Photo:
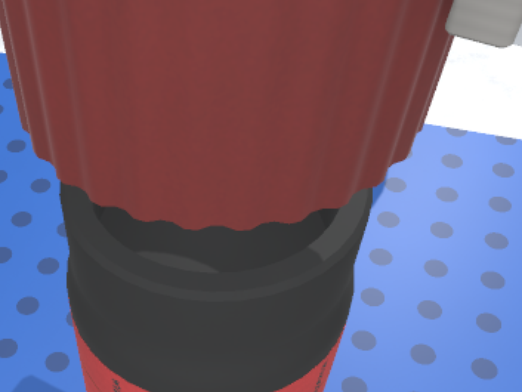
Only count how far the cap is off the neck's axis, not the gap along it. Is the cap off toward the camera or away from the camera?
away from the camera
